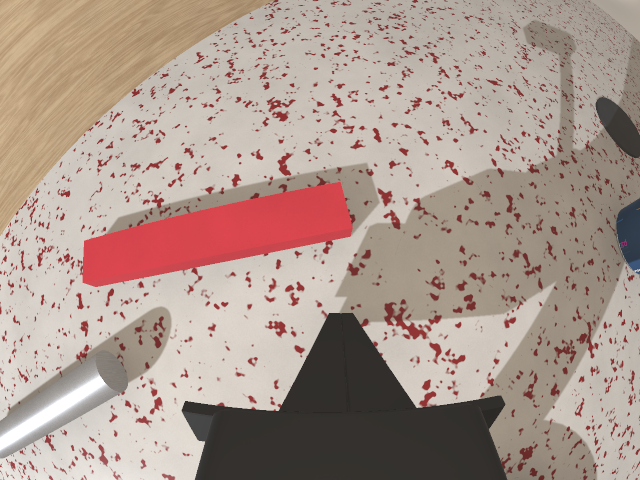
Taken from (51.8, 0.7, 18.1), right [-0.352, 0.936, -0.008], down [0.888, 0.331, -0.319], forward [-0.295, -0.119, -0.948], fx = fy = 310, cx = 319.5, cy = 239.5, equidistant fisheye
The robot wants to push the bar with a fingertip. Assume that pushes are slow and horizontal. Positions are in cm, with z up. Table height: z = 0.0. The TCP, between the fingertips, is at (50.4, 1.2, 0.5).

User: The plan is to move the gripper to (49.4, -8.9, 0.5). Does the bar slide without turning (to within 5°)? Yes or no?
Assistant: Yes
